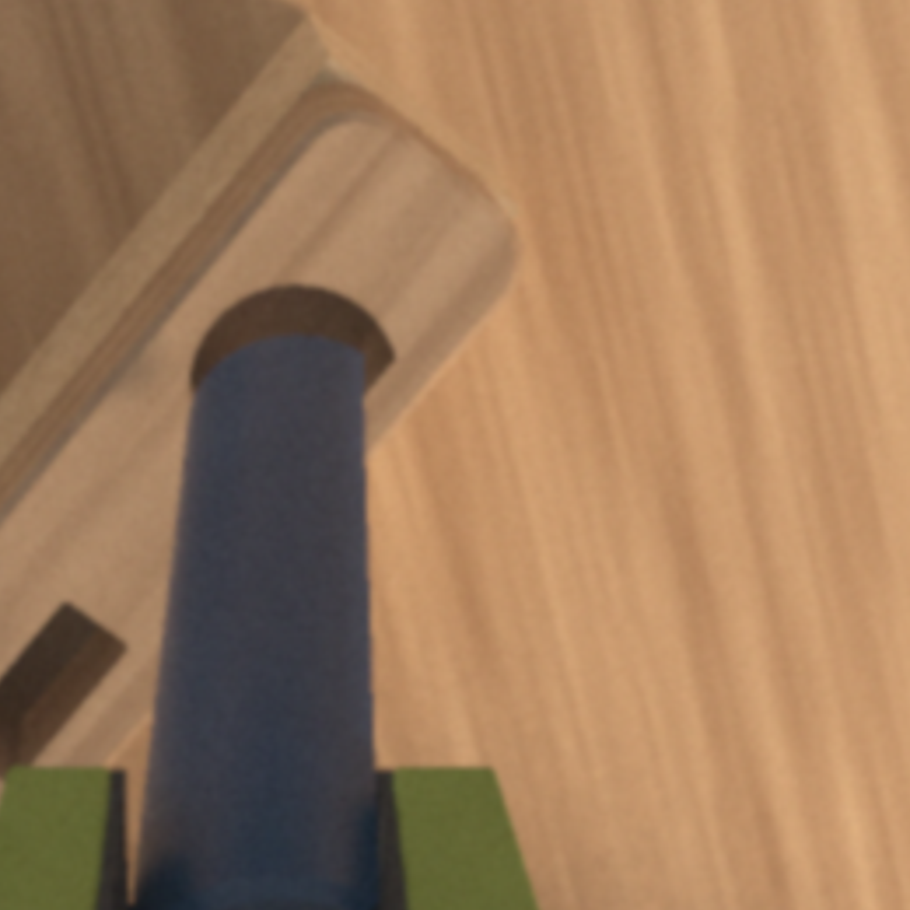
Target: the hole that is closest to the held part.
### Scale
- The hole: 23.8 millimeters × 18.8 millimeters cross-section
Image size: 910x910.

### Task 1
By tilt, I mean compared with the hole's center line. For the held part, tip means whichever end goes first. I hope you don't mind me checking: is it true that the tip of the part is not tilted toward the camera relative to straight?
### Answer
No
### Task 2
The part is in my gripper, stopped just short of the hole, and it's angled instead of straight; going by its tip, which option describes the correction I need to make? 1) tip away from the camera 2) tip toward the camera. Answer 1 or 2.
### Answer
1
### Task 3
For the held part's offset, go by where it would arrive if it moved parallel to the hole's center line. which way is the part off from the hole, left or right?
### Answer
left
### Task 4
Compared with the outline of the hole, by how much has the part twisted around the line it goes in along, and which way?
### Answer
Anticlockwise, 39°.
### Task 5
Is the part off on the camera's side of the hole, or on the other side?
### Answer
the camera's side
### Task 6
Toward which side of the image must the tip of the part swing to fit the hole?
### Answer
Left
